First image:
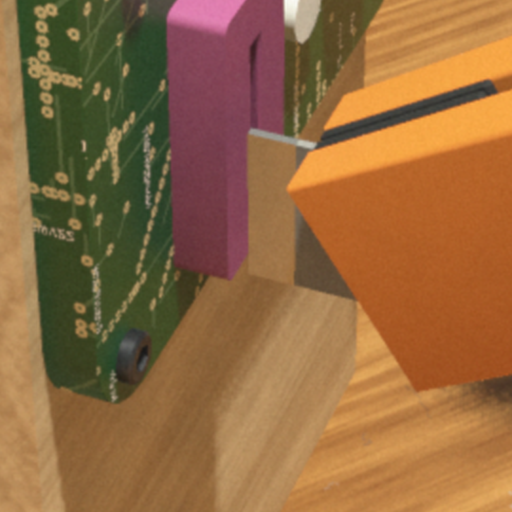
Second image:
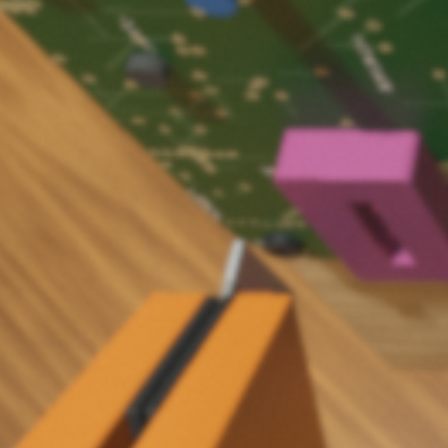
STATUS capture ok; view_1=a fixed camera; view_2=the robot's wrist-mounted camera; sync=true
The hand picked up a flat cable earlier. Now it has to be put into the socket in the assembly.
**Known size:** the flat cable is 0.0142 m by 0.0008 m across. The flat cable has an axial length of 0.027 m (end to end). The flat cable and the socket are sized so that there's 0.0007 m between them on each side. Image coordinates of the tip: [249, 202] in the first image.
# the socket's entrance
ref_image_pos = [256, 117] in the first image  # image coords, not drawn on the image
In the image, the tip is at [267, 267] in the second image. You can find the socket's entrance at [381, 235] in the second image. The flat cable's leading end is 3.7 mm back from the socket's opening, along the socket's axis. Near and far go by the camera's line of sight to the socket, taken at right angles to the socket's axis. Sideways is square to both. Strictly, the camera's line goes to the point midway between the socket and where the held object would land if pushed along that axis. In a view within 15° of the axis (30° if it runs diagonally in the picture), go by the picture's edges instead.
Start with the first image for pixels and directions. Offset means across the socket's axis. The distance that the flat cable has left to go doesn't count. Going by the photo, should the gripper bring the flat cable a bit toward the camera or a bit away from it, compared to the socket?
A bit away from the camera, 8.4 mm.

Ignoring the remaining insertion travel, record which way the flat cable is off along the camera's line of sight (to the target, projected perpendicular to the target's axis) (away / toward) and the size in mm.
Toward, 8.4 mm

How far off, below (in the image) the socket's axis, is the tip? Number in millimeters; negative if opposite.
+6.8

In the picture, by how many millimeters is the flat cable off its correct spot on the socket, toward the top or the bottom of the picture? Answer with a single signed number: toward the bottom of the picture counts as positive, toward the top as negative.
+6.8 mm

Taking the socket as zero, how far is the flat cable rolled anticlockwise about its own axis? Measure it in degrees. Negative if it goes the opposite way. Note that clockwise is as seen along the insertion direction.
0
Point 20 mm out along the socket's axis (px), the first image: [485, 171]
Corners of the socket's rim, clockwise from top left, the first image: [260, 34], [260, 184], [251, 198], [251, 47]
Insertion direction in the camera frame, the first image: [-0.94, -0.22, 0.28]
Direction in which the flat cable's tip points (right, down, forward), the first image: [-0.94, -0.22, 0.27]
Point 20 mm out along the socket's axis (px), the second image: [342, 433]
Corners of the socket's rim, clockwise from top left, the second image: [347, 203], [368, 203], [412, 264], [393, 263]
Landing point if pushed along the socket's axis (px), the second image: [275, 233]
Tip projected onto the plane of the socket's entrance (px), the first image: [206, 191]
